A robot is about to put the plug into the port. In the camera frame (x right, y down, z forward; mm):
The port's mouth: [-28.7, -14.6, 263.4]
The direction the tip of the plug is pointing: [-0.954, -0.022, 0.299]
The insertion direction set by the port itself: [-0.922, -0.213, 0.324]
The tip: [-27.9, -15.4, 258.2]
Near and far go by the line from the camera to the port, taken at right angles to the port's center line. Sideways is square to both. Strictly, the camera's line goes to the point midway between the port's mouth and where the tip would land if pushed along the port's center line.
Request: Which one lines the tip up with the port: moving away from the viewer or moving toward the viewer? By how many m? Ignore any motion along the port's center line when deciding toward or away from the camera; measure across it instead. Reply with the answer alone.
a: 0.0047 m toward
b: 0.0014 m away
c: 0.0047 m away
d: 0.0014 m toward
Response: c
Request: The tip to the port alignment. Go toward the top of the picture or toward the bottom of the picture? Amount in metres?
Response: Down, 0.0011 m
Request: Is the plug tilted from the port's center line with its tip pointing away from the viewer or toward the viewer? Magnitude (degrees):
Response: Toward, 1.6°
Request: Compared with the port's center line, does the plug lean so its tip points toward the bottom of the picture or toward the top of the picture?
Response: Down
